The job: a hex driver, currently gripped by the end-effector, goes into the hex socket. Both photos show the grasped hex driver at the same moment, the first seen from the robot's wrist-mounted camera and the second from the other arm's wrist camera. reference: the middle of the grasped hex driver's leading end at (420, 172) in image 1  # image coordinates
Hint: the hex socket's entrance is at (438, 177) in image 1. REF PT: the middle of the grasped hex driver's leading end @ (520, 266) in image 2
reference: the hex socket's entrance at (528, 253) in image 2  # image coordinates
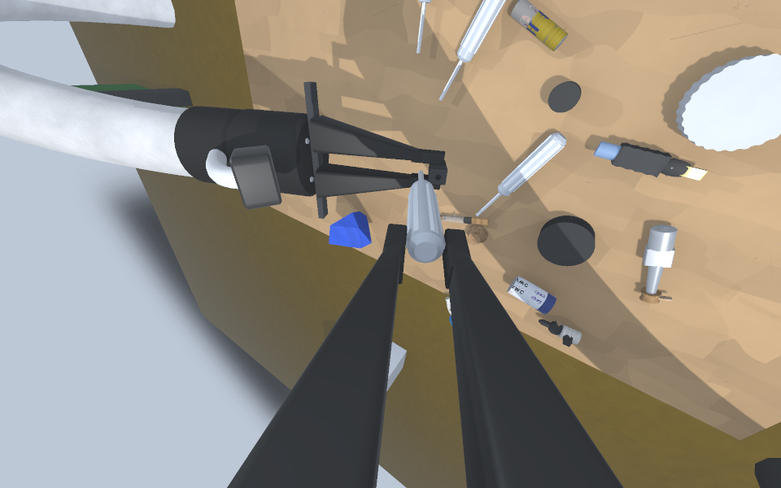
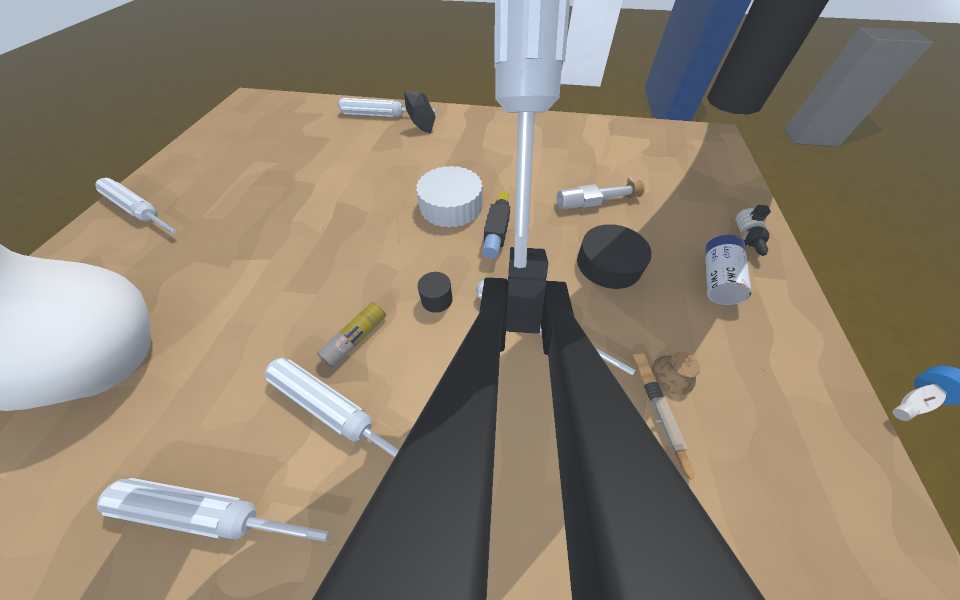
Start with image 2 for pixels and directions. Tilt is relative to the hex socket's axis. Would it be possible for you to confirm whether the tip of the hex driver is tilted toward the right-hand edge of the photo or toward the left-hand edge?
It is tilted toward the right-hand edge.
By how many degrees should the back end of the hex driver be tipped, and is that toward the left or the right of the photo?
2°, toward the right.
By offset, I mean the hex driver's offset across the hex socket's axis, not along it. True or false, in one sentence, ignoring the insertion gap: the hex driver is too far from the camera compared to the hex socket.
False, it is not too far from the camera.
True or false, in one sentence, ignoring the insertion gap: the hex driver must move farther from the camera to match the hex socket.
True, it must move farther from the camera.
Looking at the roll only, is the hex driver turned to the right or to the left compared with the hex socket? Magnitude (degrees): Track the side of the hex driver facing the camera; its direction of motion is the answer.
Unclear from this view: probably between 21 deg left and 13 deg right. I'd look again from closer, or from another side.
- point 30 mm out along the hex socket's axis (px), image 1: (440, 191)
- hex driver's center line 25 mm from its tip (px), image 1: (421, 182)
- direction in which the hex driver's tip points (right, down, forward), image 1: [0.08, -0.50, 0.86]
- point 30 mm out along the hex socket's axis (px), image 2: (537, 161)
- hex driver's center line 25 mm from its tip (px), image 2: (523, 181)
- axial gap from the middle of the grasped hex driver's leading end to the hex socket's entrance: 0.9 mm
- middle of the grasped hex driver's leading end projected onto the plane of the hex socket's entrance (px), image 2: (519, 269)
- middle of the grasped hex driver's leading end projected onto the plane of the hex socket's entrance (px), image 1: (420, 172)
